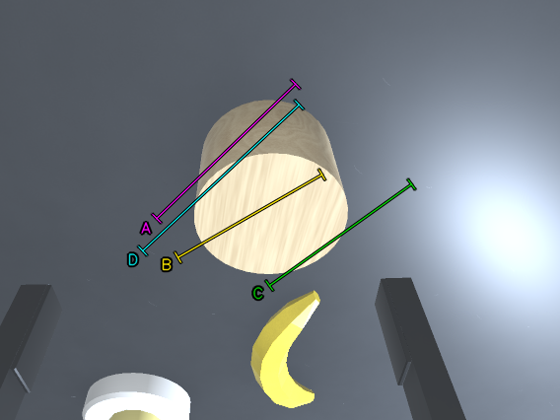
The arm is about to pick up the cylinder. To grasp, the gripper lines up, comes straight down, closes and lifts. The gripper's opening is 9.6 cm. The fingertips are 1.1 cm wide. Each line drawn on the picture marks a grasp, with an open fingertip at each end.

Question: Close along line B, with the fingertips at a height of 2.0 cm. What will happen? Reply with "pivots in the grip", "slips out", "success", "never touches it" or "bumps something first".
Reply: bumps something first
